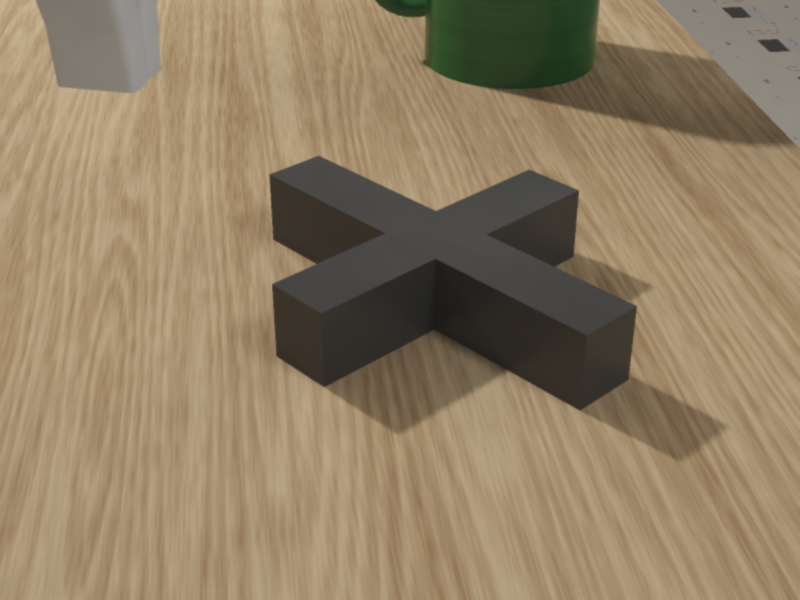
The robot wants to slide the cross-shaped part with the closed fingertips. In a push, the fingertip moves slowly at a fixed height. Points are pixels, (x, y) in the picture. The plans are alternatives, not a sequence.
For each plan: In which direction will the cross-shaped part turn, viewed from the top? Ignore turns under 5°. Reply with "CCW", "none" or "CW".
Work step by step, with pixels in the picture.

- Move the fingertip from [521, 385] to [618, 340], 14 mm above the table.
Center of mass: [435, 269]
Looking along the push, its line passes 72 mm right of the center of mass.
Pushing on the right turns it counterclockwise.
Answer: CCW

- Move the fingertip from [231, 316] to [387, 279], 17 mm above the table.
Center of mass: [435, 269]
Looking along the push, its line passes 3 mm right of the center of mass.
The fingertip meets that side 72° from head-on, so it slides along it, and the force ends up right of the center of mass.
That turns it counterclockwise.
Answer: CCW

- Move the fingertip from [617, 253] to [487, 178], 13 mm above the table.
Center of mass: [435, 269]
Looking along the push, its line passes 63 mm right of the center of mass.
Pushing on the right turns it counterclockwise.
Answer: CCW

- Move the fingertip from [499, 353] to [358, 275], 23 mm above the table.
Center of mass: [435, 269]
Looking along the push, its line passes 33 mm left of the center of mass.
Pushing on the left turns it clockwise.
Answer: CW

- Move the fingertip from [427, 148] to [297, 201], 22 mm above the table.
Center of mass: [435, 269]
Looking along the push, its line passes 63 mm right of the center of mass.
Pushing on the right turns it counterclockwise.
Answer: CCW
